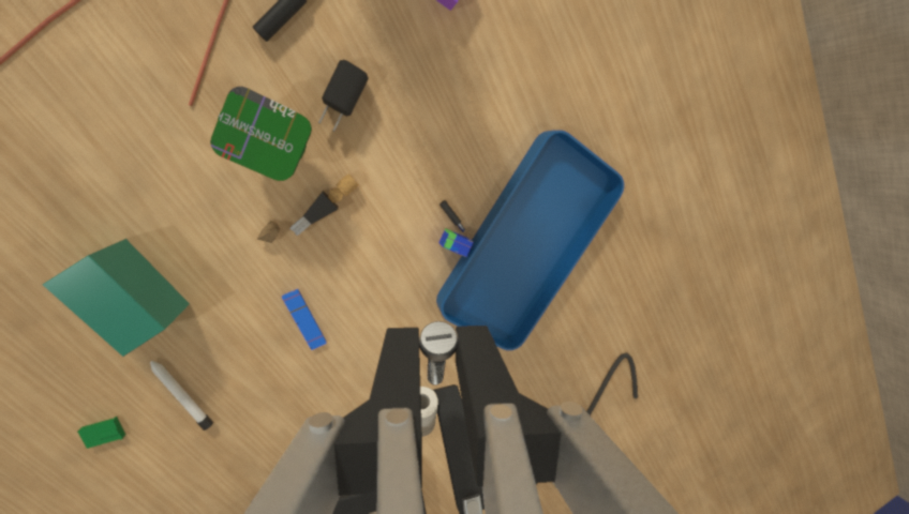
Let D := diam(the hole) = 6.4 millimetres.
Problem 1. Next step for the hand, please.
Shift the held component 4.4 mm left and 0.6 mm farther from the camera. Then push it straight in.
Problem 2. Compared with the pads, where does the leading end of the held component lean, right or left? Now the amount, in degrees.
0.0°
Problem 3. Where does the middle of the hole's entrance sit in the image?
(422, 401)
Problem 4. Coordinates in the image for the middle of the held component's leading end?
(435, 377)
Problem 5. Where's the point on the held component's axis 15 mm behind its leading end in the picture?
(436, 359)
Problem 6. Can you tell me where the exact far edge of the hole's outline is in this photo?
(422, 393)
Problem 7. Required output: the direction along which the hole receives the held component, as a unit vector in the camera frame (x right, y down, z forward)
[-0.07, 0.61, 0.79]
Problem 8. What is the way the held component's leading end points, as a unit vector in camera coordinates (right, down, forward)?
[-0.07, 0.61, 0.79]
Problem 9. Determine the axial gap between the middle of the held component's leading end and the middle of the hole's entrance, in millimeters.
27.2
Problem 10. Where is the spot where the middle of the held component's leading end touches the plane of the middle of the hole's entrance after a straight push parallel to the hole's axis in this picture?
(433, 403)
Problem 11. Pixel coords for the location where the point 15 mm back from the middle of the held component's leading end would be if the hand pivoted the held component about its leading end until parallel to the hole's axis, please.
(436, 359)
